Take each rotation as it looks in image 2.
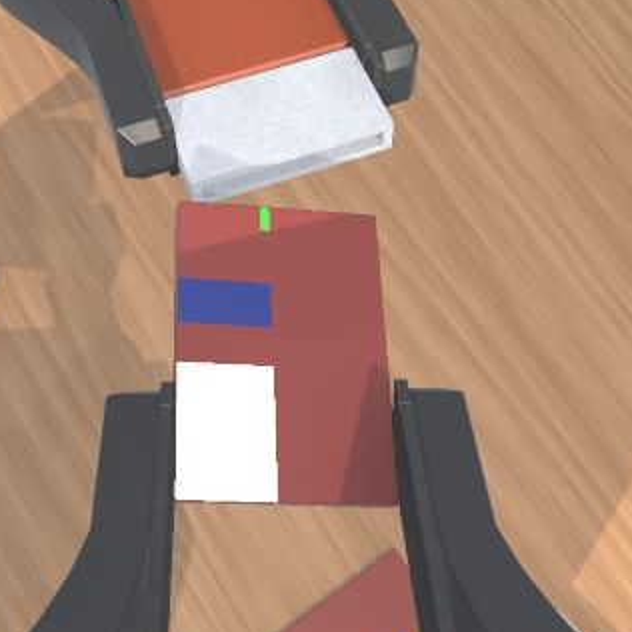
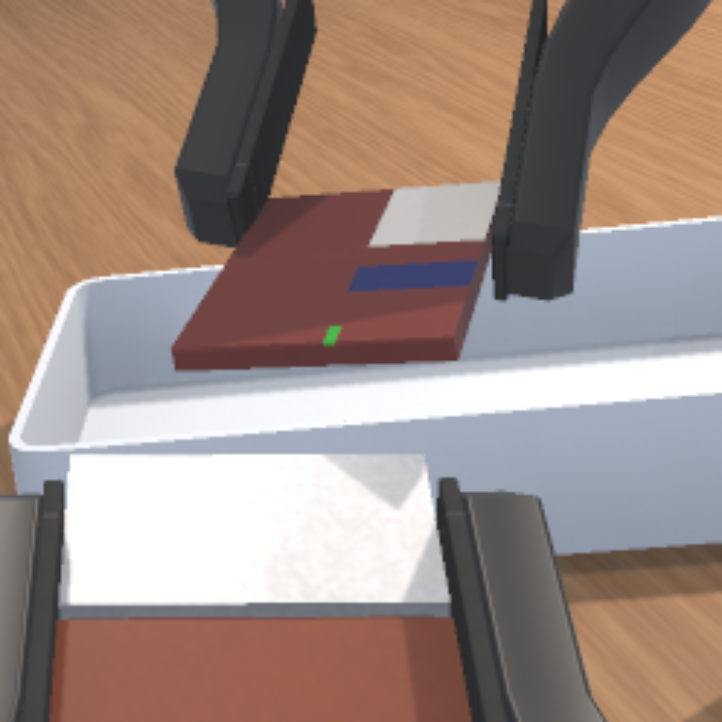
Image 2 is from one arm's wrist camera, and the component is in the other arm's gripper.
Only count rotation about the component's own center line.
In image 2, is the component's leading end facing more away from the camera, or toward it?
toward

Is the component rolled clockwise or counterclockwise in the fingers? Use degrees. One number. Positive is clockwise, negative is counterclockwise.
-14

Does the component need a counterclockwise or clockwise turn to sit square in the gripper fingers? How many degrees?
14° clockwise

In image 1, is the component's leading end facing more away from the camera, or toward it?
away
